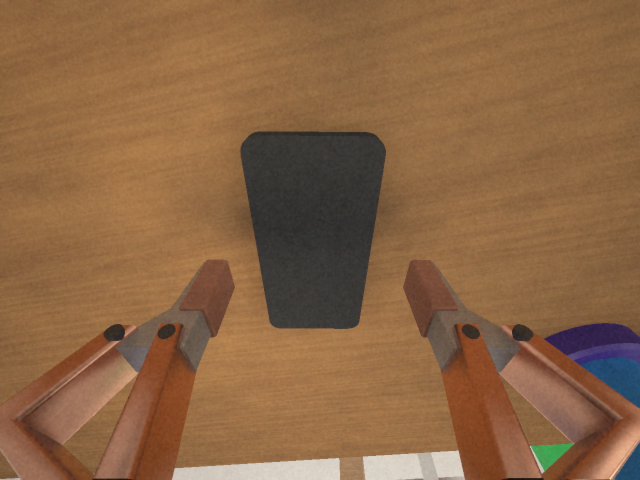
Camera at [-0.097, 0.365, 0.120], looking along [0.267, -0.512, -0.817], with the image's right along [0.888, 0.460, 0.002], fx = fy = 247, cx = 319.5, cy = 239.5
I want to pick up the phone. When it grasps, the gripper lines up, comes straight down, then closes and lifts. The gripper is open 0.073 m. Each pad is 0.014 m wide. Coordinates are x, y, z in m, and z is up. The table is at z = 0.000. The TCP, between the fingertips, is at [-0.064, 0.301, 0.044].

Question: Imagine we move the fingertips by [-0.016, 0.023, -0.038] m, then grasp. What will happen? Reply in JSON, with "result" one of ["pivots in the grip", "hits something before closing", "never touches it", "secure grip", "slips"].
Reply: {"result": "secure grip"}

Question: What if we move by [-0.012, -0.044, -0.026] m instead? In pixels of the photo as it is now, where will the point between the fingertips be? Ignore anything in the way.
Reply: [266, 285]

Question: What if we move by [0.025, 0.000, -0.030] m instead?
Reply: [359, 251]
